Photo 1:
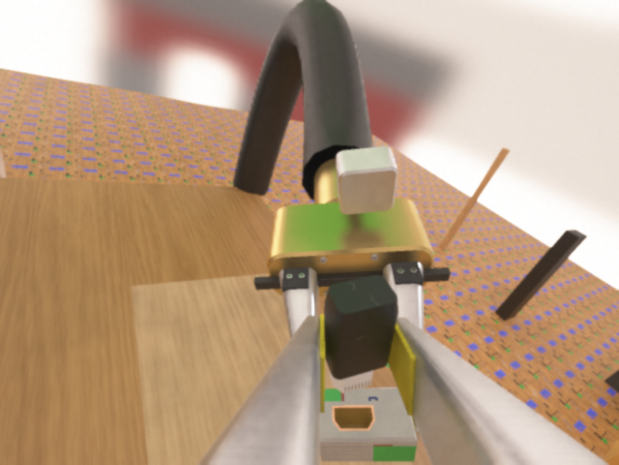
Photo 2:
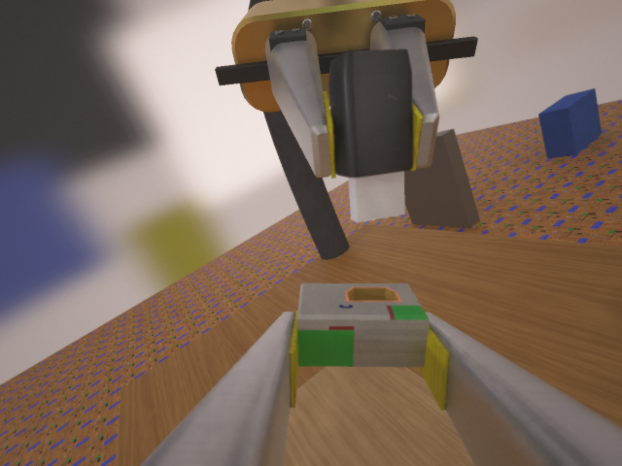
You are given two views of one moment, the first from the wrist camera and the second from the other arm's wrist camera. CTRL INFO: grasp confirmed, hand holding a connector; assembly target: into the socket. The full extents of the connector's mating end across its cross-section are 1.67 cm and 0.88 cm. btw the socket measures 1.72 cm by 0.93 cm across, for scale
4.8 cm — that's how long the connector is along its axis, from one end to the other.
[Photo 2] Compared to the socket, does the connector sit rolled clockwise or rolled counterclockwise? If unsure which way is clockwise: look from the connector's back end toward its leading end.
counterclockwise

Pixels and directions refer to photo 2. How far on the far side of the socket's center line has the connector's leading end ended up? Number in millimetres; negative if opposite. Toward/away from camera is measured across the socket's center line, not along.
0

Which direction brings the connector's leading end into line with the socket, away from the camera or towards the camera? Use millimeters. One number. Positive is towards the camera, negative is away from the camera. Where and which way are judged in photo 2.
0

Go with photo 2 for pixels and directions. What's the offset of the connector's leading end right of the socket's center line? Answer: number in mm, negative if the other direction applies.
0

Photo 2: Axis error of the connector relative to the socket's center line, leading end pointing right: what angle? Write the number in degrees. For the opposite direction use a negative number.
5

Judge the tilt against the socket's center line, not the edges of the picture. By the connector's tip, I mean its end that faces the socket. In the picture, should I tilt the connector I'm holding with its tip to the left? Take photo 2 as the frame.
Yes
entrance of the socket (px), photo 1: [353, 417]
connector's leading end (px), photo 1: [352, 379]
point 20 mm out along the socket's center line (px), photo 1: [352, 392]
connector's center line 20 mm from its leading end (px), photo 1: [356, 348]
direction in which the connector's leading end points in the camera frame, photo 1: [0.01, 0.83, 0.56]
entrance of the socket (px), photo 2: [371, 293]
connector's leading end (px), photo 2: [375, 216]
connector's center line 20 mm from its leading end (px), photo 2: [372, 154]
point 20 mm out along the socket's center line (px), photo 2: [374, 241]
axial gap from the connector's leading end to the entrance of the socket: 29 mm
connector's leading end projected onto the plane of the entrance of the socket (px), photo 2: [371, 293]
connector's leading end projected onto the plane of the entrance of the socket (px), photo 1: [353, 417]
